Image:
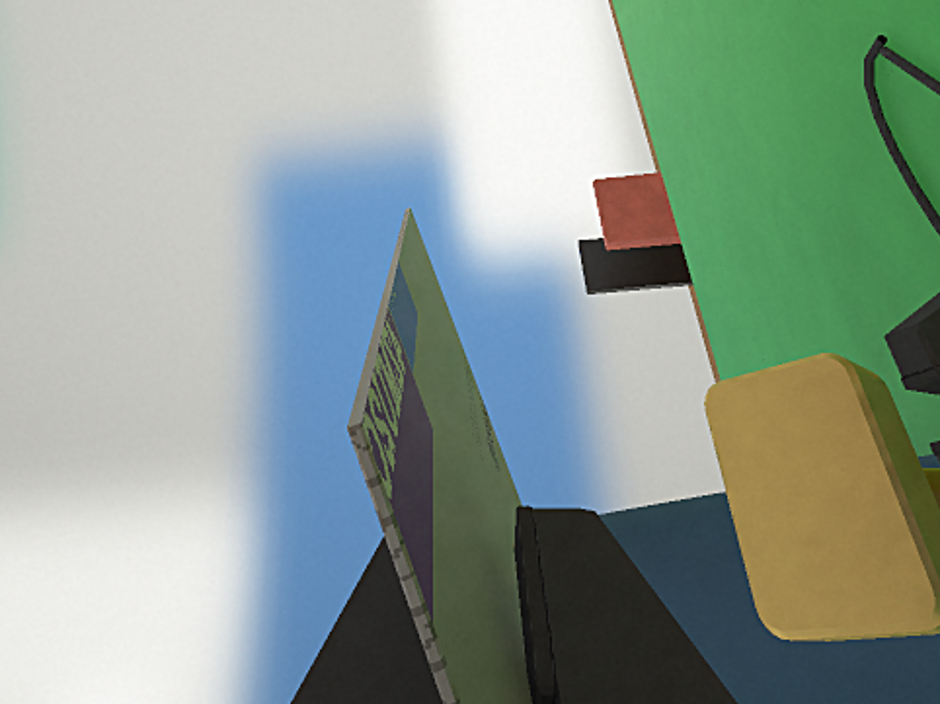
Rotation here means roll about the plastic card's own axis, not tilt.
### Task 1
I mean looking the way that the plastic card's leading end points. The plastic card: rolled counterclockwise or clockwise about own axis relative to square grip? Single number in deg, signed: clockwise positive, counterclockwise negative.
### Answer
-21
